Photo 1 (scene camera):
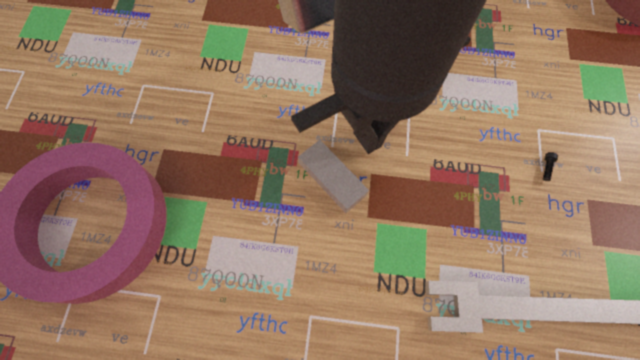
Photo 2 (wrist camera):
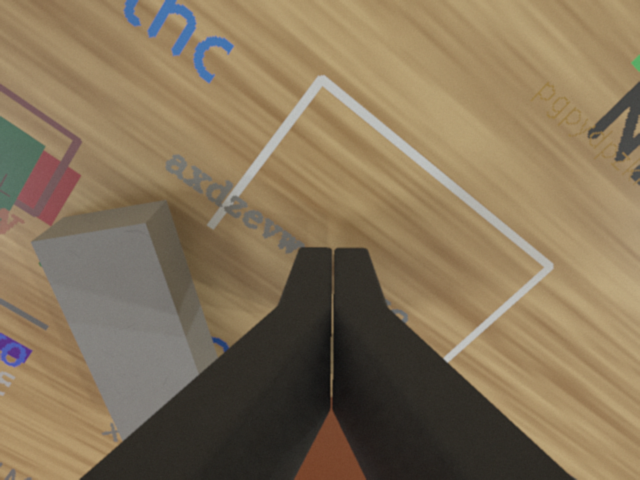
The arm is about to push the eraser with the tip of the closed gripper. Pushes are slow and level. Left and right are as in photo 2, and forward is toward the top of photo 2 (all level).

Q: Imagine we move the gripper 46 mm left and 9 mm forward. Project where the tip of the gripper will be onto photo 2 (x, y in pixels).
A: [99, 252]

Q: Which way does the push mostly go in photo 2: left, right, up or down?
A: left

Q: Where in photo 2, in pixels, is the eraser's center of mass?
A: [147, 338]

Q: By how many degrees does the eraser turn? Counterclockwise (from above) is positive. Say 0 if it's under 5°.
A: 37
